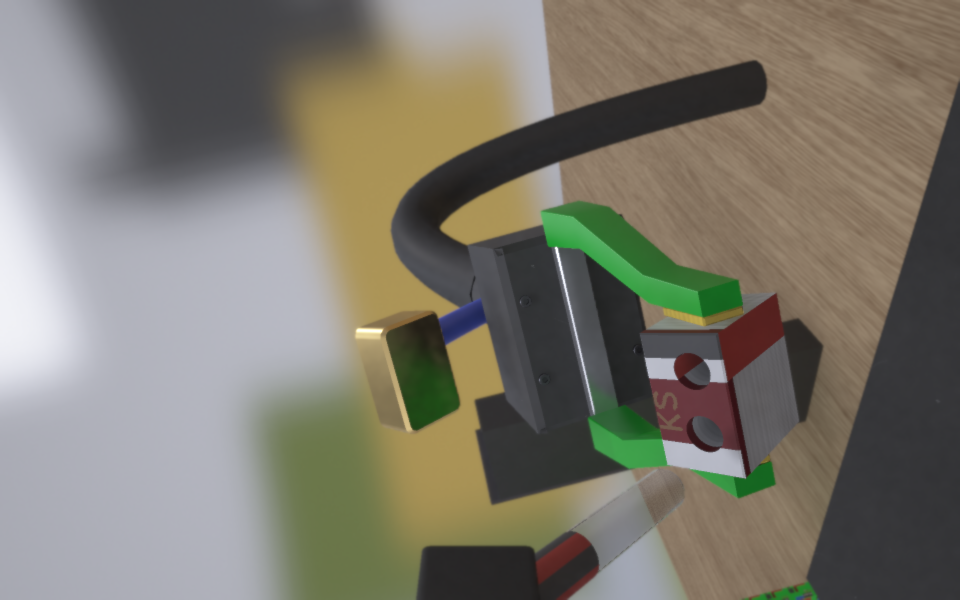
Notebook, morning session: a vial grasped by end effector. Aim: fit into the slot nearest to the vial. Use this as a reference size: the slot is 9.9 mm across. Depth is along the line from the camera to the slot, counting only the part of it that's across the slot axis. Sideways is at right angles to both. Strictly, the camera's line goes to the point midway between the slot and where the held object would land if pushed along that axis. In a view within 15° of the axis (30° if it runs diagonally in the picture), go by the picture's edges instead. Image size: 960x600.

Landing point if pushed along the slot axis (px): x=718, y=440
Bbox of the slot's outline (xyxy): [686, 416, 723, 452]
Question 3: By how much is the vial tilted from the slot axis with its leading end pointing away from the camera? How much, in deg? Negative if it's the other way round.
8
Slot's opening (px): x=704, y=434
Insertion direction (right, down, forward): [0.71, -0.29, 0.64]
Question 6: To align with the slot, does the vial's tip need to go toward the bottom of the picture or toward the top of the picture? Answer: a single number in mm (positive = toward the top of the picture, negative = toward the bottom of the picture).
3
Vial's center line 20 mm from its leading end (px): x=619, y=523
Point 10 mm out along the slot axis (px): x=684, y=451
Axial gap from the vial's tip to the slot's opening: 24 mm
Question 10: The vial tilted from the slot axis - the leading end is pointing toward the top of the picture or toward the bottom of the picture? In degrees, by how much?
3 degrees down
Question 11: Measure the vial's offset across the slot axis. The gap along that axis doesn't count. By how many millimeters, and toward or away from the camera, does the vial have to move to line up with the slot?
2 mm away from the camera.
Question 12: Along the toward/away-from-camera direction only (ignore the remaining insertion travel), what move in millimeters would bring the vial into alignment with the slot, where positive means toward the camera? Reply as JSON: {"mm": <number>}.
{"mm": -2}
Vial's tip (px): x=667, y=487
